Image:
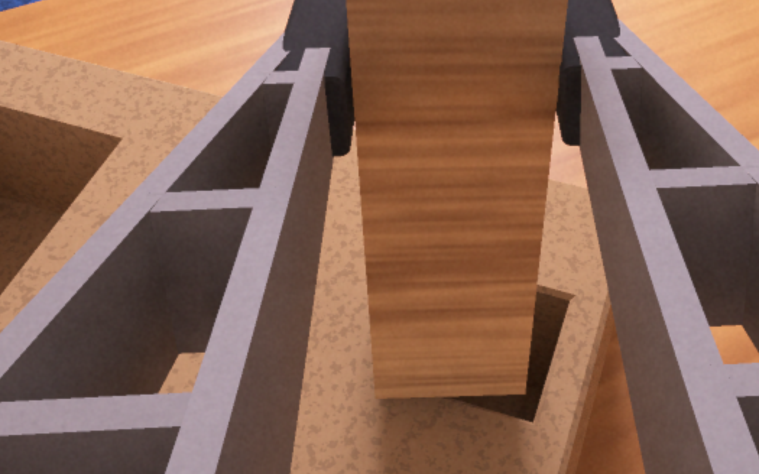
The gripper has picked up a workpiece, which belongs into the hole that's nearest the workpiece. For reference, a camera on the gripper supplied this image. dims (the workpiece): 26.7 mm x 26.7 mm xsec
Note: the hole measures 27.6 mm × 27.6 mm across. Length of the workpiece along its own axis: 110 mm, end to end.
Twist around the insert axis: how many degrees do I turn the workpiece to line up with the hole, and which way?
20°, clockwise

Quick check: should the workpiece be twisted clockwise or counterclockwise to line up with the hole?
clockwise

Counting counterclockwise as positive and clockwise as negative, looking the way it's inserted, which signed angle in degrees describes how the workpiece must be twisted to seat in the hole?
-20°

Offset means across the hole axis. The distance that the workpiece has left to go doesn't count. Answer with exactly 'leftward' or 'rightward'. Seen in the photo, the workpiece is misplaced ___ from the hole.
leftward

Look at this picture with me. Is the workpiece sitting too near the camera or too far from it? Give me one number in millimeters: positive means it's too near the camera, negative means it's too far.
+2.3 mm

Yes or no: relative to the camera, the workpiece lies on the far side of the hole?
No

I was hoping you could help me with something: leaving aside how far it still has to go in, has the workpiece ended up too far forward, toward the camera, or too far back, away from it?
forward
